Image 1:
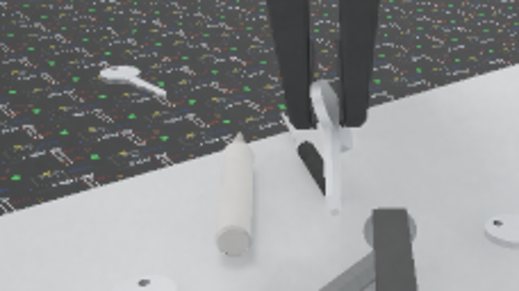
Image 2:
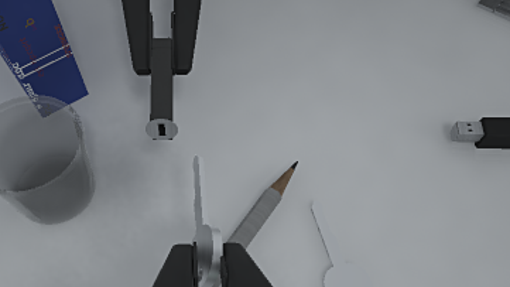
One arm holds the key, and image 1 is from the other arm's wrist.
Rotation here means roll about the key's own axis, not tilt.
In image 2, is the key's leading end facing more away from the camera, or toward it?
Away
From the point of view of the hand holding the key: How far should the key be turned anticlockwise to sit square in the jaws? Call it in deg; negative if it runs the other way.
23
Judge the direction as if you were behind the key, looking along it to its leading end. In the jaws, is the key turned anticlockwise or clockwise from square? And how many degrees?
Clockwise, 23°
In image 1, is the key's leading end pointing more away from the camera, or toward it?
Toward
